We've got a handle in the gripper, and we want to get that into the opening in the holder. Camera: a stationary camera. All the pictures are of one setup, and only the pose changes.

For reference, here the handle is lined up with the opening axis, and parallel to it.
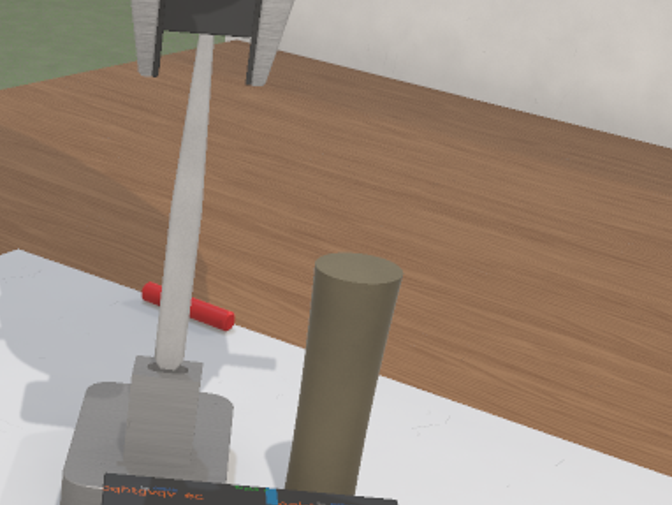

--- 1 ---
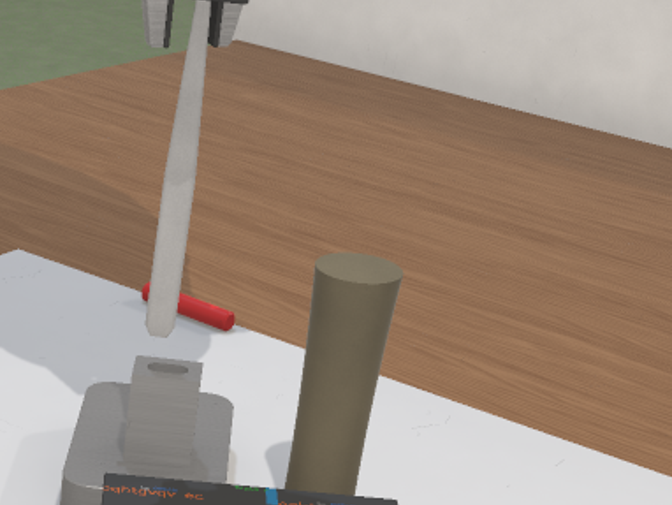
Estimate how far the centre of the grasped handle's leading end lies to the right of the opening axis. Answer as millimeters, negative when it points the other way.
-4.9
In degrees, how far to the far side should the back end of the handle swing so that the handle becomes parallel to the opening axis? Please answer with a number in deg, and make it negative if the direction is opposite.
0.7
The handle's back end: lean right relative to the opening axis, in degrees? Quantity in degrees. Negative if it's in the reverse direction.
1.2
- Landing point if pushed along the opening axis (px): (155, 361)

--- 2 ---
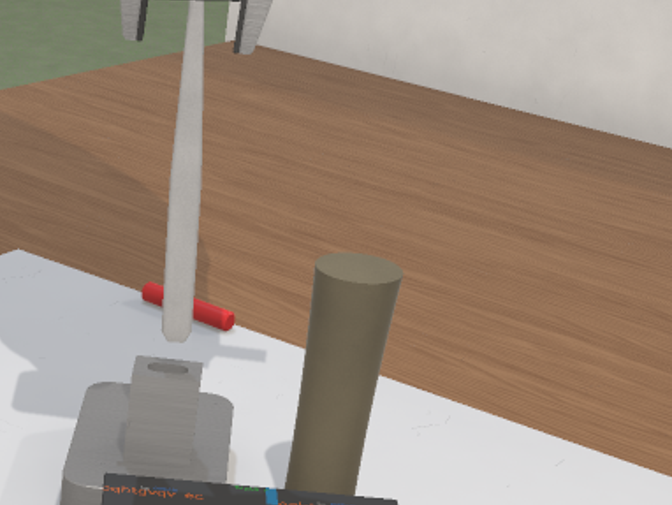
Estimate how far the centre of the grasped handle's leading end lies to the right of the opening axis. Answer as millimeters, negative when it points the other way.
1.8
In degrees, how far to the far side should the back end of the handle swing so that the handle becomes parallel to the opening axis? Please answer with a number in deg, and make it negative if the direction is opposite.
-0.1
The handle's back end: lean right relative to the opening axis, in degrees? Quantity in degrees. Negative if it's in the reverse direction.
-3.0
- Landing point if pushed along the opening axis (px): (172, 367)
